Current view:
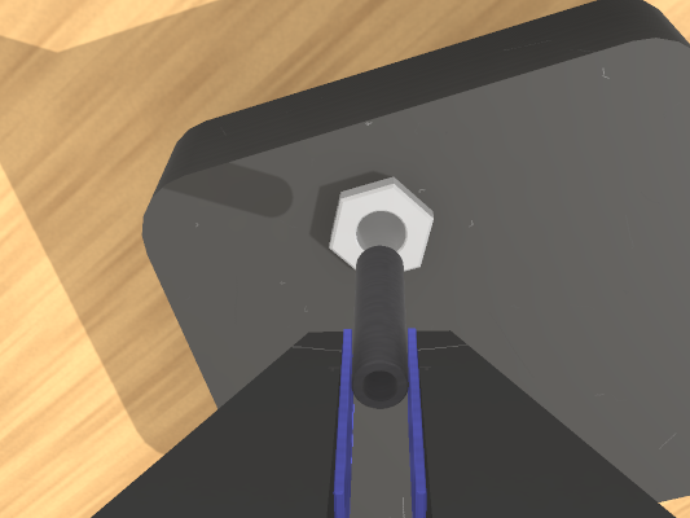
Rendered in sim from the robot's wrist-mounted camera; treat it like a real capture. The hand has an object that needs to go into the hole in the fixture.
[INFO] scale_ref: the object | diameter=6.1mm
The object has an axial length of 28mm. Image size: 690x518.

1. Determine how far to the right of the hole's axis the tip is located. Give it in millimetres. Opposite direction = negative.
0

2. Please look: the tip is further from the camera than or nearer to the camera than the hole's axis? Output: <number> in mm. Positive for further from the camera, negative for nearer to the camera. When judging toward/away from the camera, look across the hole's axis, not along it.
0

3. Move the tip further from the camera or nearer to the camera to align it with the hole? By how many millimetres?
0 mm

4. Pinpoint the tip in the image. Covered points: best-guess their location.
[379, 267]

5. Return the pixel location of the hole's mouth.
[381, 234]

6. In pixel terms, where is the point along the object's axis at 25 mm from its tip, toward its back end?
[380, 370]

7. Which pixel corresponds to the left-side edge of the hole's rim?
[356, 234]

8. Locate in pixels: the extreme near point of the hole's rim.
[381, 211]

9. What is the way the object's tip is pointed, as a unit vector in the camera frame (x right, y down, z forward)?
[0.02, -0.52, 0.85]

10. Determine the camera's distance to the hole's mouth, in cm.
14.9 cm

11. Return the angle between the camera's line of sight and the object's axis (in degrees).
26°

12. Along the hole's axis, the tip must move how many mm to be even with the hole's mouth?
10 mm

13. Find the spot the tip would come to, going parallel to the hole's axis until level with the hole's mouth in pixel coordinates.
[379, 235]

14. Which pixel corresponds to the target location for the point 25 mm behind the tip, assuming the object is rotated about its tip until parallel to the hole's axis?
[380, 370]
